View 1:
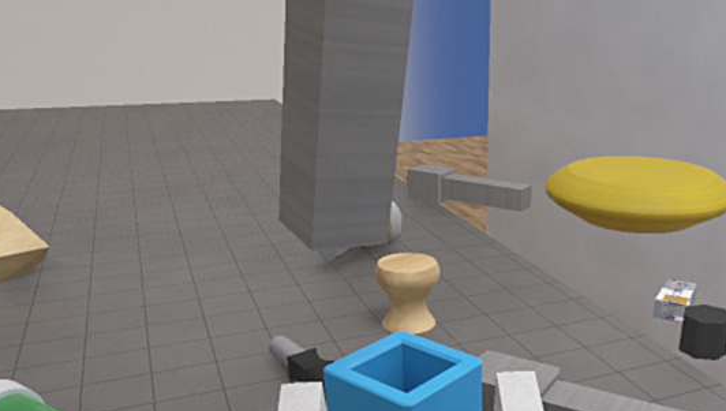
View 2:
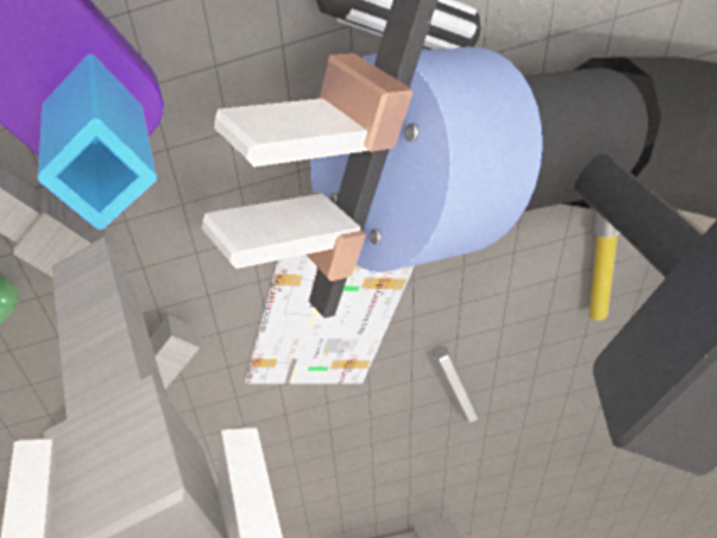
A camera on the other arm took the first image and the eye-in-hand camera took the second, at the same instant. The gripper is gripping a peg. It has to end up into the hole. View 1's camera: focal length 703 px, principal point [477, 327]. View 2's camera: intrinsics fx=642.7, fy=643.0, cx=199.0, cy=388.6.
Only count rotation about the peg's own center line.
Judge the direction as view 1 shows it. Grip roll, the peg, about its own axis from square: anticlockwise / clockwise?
Anticlockwise
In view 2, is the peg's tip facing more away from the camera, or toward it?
Away
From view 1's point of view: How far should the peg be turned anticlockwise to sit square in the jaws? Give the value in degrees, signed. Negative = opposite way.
-26.6
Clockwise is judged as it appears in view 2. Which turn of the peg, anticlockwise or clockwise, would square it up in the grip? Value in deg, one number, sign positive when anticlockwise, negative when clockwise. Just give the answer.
-26.6
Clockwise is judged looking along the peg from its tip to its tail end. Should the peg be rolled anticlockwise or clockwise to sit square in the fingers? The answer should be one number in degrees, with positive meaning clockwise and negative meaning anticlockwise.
-26.6
